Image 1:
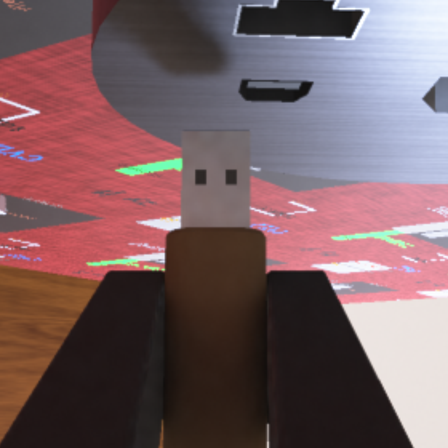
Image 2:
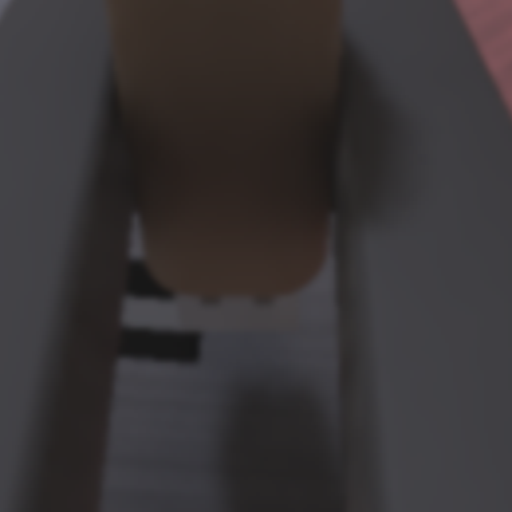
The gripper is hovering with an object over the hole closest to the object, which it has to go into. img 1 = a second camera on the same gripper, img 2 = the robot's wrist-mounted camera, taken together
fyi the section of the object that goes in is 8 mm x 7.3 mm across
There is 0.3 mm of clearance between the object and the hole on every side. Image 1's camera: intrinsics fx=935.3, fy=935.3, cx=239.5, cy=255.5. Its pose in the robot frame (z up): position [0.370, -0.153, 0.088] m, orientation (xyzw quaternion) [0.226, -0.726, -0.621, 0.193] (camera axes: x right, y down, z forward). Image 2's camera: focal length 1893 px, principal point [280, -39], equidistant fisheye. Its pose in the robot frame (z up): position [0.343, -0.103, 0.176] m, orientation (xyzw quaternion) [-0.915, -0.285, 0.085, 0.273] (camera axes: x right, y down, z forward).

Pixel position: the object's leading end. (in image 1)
[216, 138]
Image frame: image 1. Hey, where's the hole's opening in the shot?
[274, 91]
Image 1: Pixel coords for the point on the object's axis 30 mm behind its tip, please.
[215, 390]
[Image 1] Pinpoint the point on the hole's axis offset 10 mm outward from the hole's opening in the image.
[274, 171]
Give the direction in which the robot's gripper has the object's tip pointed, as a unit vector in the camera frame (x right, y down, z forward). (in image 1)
[0.00, -0.99, 0.15]
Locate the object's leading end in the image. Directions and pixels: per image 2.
[239, 283]
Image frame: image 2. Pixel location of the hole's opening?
[144, 308]
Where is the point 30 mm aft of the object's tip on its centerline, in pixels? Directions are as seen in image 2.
[229, 64]
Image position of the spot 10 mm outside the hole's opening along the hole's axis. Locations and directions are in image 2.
[135, 251]
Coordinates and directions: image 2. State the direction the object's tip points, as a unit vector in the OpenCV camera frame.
[0.00, 0.55, 0.84]
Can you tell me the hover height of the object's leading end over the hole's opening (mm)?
6.1 mm
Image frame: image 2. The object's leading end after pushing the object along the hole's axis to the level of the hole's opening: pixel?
[241, 317]
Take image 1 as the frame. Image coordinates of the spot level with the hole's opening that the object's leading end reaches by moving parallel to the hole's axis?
[217, 89]
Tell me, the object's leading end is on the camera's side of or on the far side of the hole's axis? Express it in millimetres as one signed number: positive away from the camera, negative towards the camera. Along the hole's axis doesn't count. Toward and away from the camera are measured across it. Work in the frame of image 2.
-1.4
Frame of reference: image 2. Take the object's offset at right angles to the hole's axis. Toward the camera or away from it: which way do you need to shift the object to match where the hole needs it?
Away
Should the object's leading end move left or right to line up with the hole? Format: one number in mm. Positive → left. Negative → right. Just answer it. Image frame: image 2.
6.8
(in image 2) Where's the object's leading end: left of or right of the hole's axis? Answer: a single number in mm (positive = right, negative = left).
6.8
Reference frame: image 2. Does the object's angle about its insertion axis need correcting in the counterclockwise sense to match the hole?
No.
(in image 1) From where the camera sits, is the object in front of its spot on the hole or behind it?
in front
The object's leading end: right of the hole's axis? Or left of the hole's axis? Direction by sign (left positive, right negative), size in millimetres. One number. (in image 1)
6.9
